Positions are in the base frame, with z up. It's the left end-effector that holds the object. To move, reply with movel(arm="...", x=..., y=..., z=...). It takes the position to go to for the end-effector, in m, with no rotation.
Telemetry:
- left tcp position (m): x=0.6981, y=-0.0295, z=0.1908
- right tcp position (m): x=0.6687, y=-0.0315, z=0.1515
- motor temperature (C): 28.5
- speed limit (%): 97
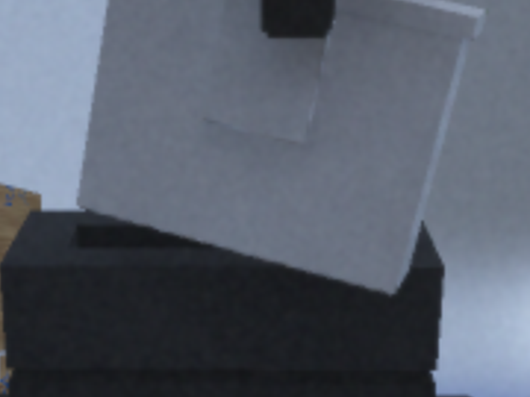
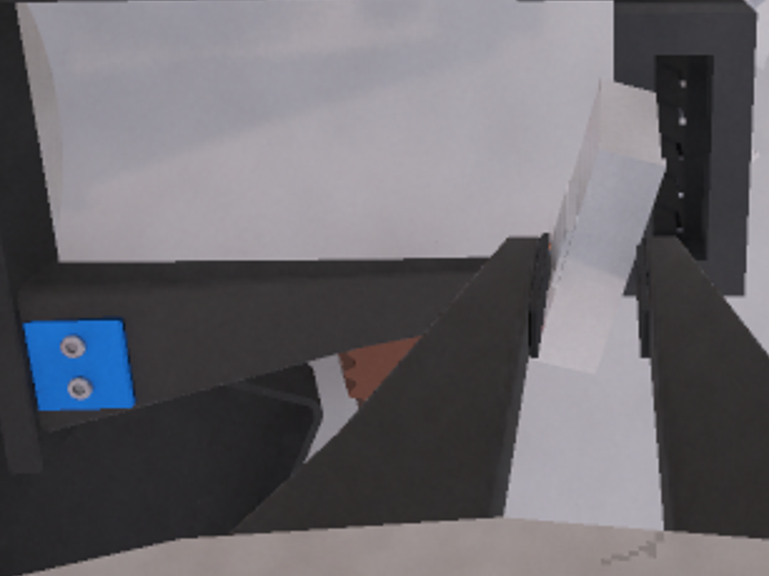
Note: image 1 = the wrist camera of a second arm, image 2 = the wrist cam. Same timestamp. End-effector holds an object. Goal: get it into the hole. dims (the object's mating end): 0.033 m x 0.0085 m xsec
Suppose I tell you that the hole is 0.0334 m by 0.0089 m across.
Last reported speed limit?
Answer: 97%
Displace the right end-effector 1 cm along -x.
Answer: movel(arm="right", x=0.6587, y=-0.0315, z=0.1515)
